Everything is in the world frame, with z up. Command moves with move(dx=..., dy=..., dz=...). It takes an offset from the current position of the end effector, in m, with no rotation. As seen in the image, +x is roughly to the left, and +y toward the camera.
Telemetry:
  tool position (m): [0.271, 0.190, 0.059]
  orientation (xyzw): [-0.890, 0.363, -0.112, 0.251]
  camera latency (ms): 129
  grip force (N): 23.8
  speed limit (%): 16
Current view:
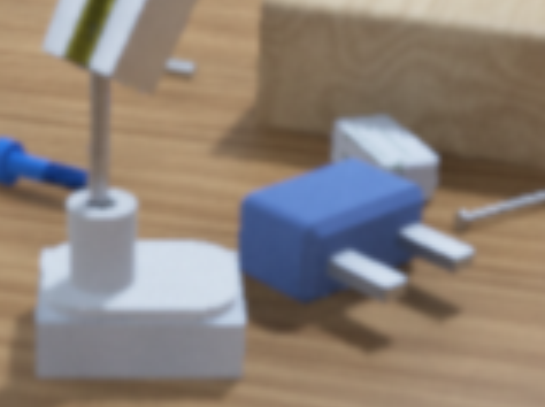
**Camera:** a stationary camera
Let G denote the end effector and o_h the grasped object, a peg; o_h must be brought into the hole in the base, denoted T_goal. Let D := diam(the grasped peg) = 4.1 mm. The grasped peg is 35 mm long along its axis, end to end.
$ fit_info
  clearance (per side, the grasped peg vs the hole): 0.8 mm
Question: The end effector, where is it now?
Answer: [0.271, 0.190, 0.059]

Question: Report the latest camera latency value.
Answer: 129 ms
